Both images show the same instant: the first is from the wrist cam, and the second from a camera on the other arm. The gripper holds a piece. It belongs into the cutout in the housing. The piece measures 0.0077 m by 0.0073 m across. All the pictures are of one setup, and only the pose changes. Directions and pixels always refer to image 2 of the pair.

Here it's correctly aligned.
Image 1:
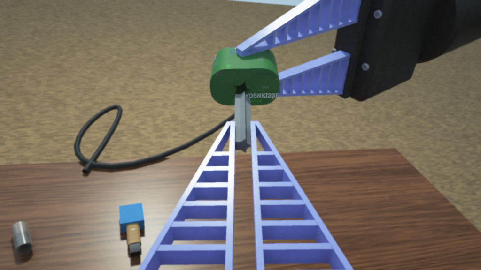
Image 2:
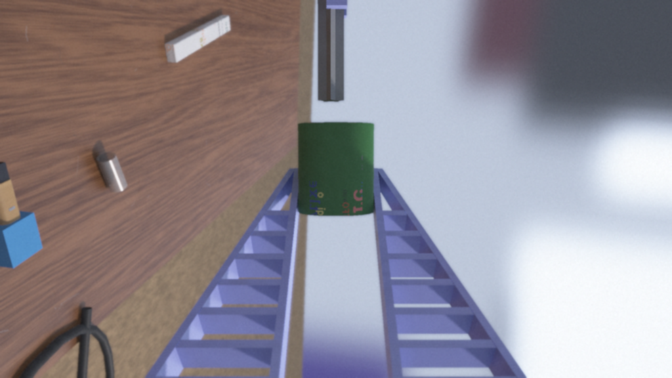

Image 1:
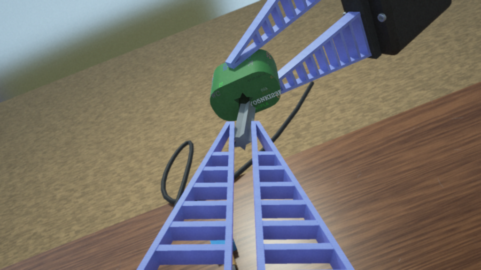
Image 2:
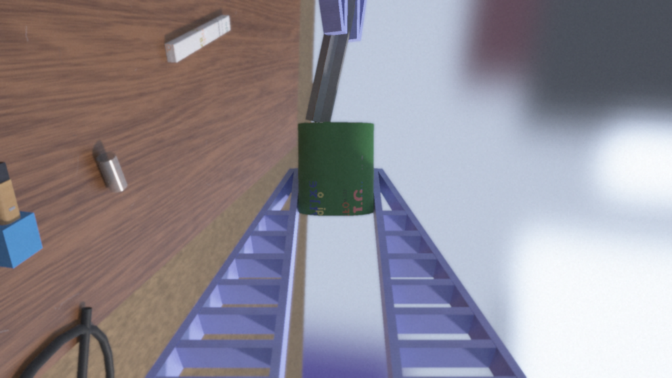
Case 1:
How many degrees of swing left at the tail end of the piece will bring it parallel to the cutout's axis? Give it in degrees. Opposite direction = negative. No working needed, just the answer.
+13
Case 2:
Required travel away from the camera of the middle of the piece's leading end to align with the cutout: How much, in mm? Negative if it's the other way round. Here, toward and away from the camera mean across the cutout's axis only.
0.0
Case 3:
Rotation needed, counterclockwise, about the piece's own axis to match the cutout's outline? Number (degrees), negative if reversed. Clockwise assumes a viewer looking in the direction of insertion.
+23
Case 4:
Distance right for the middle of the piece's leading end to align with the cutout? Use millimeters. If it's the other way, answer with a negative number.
+3.7
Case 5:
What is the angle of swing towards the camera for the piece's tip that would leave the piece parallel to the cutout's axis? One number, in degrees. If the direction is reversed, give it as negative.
+1
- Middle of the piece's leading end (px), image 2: (318,122)
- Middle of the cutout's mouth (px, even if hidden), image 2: (331,125)
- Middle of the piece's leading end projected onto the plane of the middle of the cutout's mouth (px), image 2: (318,125)
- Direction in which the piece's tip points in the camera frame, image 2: [-0.22, 0.97, 0.09]

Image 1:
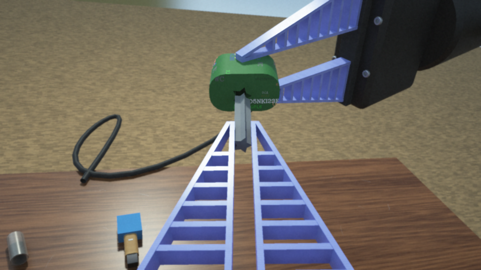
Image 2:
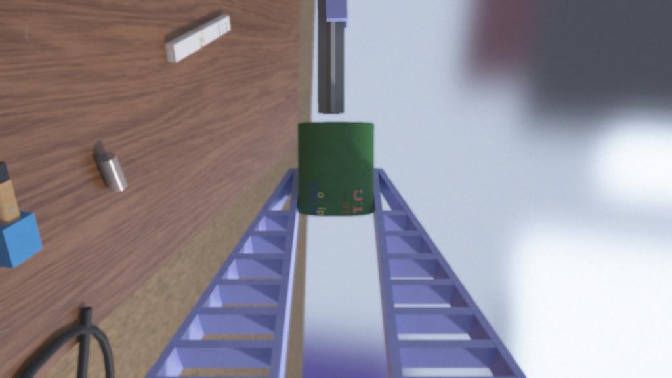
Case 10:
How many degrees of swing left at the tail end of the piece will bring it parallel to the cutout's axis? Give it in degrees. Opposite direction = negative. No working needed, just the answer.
0
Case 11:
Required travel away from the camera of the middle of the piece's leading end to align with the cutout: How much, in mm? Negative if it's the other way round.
+0.1
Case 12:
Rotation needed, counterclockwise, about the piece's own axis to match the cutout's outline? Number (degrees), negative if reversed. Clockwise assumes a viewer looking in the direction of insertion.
0
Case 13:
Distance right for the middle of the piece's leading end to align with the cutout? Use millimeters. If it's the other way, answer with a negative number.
0.0
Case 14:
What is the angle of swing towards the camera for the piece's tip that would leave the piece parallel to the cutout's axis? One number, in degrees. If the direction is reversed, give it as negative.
0
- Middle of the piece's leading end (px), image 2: (331,113)
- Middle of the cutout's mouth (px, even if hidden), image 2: (331,125)
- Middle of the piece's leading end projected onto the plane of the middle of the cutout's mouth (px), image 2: (331,125)
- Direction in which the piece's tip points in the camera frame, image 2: [0.00, 1.00, 0.09]

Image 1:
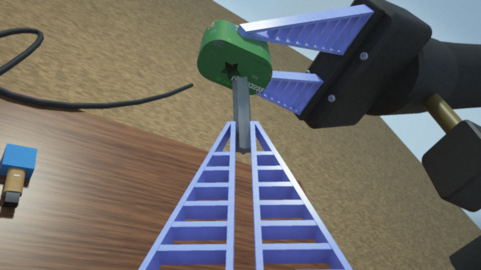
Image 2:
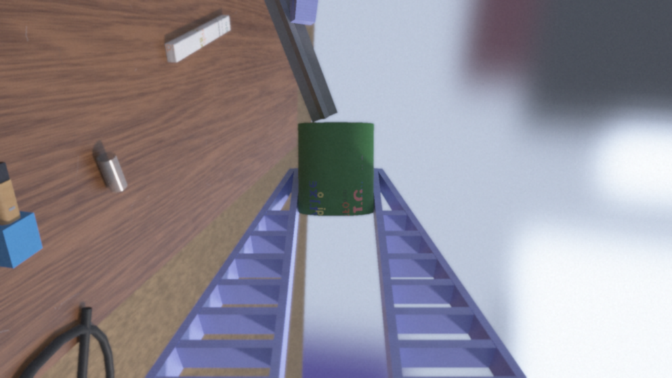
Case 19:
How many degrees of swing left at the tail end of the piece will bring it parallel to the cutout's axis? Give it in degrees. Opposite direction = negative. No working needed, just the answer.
-21
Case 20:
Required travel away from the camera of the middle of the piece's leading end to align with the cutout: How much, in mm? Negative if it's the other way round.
+5.8
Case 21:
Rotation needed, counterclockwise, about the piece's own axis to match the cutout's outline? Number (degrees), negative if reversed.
0
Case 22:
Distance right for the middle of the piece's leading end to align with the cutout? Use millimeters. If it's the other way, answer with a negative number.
+1.7
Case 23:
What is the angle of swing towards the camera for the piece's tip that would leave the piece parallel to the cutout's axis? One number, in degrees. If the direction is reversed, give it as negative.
+13
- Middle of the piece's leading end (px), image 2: (325,117)
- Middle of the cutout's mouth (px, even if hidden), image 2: (331,125)
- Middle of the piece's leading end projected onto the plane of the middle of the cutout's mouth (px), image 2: (325,124)
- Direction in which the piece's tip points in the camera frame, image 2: [0.35, 0.89, 0.29]

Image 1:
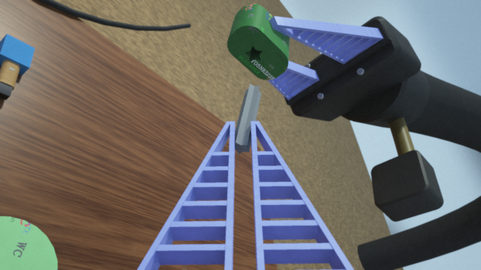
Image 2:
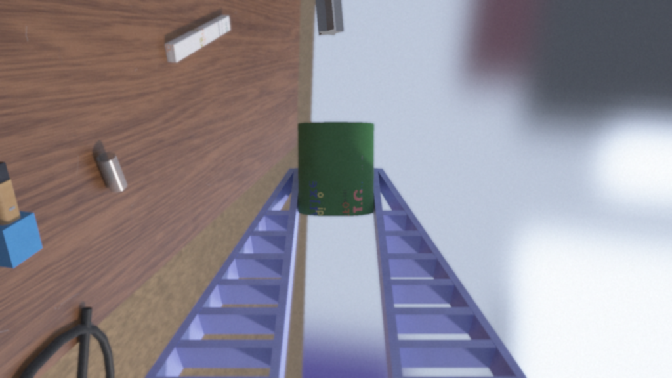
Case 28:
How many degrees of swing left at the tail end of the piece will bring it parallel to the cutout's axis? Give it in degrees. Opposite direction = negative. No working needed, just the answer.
-5
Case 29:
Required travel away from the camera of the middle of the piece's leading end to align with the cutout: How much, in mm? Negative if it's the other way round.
+3.7
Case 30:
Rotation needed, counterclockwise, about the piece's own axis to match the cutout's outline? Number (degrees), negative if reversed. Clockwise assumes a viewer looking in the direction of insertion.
-18
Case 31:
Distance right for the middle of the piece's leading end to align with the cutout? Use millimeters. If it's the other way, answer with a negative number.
+0.3
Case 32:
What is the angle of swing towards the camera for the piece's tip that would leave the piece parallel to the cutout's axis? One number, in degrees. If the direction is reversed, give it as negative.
0
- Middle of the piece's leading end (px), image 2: (329,32)
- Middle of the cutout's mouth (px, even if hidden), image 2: (331,125)
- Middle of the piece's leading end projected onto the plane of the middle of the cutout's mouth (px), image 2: (329,124)
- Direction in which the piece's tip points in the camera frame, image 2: [0.09, 0.99, 0.09]

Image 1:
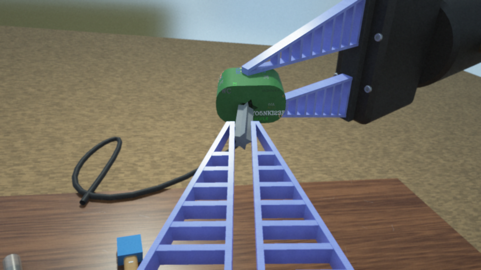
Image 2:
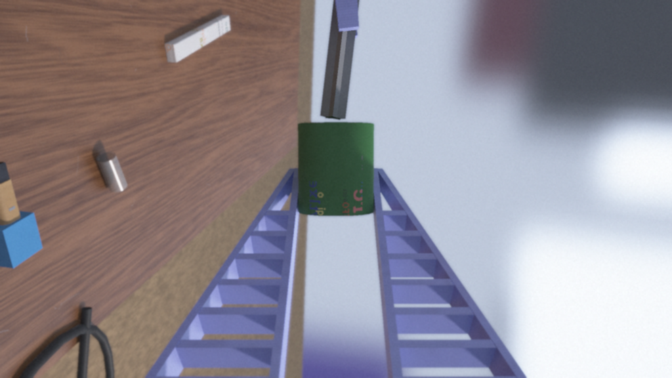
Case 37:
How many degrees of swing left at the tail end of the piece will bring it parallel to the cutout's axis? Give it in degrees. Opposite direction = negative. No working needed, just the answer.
+7
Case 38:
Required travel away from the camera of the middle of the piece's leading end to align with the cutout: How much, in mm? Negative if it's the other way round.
-1.5
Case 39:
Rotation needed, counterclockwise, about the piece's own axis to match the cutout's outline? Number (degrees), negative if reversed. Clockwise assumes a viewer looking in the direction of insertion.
0
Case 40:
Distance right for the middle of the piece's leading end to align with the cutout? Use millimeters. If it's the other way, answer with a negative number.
-0.5
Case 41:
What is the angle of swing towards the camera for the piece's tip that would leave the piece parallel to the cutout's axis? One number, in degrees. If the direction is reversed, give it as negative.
-3
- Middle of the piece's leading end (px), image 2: (332,117)
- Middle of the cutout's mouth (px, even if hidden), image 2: (331,125)
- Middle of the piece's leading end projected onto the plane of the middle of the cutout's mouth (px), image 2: (332,125)
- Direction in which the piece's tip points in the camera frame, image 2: [-0.12, 0.99, 0.02]
